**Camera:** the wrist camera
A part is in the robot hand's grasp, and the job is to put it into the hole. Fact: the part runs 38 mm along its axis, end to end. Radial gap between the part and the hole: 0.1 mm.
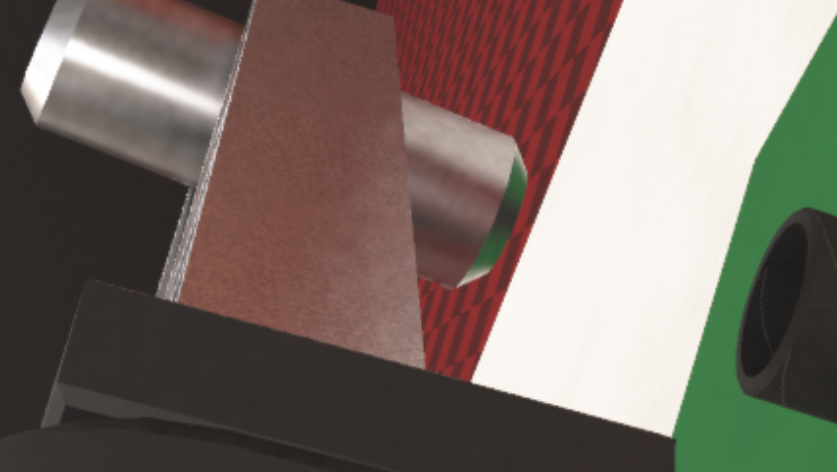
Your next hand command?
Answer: Swing the part's rear end 4° down in the image and 2° farther from the camera, pivoting on its tip. Shift the part 1 mm up in the image and 1 mm closer to the camera. Then slide it straight in.
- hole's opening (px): (773, 299)
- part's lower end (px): (503, 222)
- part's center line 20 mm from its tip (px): (266, 126)
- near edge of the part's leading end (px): (514, 226)
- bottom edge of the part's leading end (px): (482, 274)
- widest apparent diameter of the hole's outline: 162 px
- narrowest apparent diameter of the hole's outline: 45 px
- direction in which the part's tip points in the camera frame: [0.89, 0.37, 0.26]
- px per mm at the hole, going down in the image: 12.3
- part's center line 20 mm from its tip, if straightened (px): (259, 142)
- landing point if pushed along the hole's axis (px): (767, 308)
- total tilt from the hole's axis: 5°
